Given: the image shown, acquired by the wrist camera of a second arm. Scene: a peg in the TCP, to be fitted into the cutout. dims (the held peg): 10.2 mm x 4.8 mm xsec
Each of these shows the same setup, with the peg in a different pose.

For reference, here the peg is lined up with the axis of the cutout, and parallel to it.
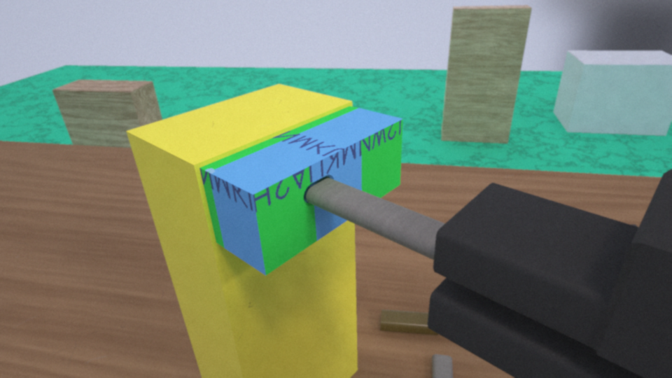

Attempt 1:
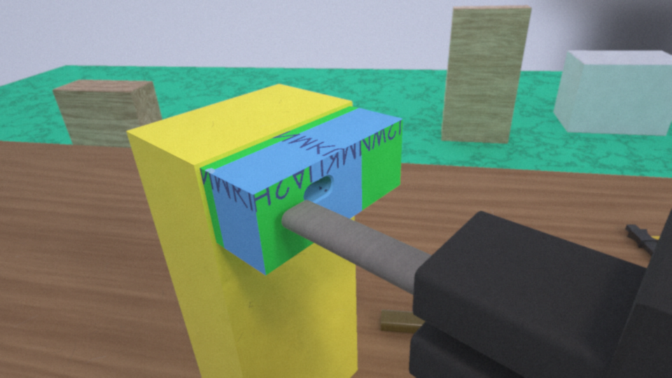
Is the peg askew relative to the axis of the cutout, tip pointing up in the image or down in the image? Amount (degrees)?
0 degrees
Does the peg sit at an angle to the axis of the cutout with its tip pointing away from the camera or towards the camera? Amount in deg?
0 degrees
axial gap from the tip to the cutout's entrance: 3 mm
